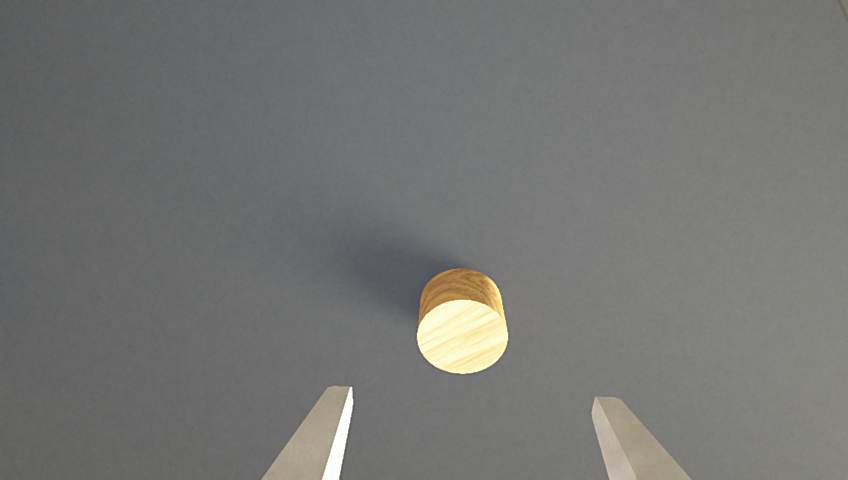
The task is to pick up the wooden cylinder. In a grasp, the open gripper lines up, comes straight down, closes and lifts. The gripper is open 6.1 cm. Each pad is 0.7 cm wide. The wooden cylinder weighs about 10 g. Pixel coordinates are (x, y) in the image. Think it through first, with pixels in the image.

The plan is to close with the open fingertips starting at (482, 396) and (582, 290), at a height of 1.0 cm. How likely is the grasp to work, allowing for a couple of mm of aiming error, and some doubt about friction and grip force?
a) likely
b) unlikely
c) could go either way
Way in: clear.
Between the pads: nothing. They close 1.0 cm to the side of it.
Answer: b
